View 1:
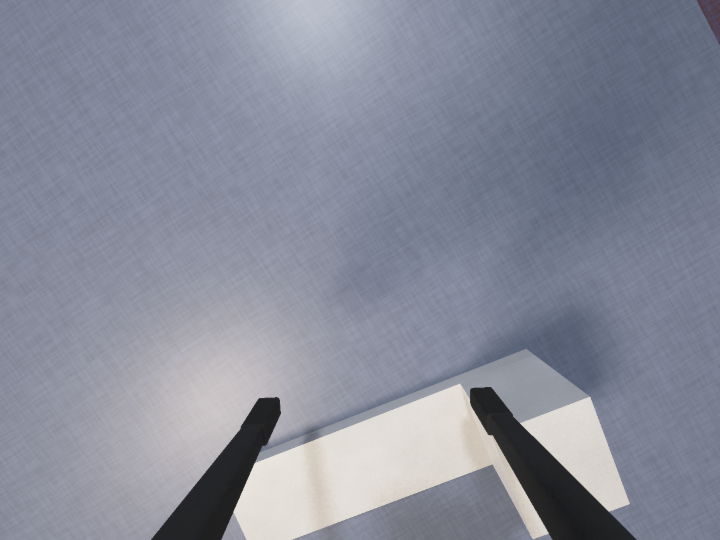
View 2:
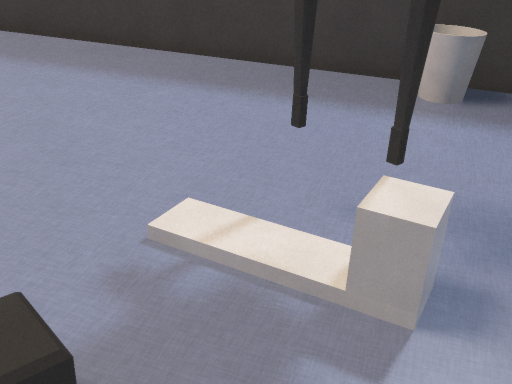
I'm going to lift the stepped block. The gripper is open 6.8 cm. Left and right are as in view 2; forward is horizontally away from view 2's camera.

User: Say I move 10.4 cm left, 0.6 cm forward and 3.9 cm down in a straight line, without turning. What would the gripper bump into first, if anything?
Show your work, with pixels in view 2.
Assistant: Path of the gripper's tip: (342, 142) to (176, 188)
Height above the table: 6.2 cm to 2.3 cm
Nothing is in the way.
Answer: Nothing
